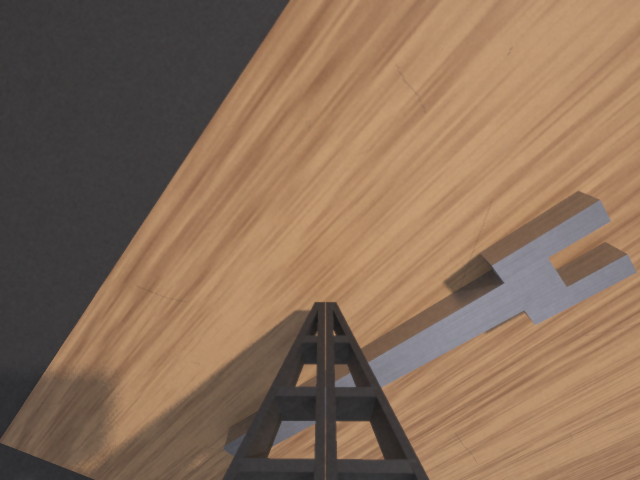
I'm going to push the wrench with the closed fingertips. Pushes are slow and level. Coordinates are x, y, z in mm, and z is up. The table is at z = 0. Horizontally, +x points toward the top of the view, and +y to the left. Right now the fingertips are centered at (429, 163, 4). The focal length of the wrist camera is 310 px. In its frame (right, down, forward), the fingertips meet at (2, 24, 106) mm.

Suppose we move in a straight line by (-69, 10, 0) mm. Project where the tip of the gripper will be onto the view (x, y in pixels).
(301, 434)

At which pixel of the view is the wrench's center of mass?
(398, 352)

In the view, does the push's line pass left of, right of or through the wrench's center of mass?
Left of it

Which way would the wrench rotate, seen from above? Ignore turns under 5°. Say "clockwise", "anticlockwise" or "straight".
anticlockwise

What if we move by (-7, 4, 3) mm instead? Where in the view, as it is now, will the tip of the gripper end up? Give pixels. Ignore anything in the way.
(312, 332)

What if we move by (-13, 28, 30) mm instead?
(224, 416)
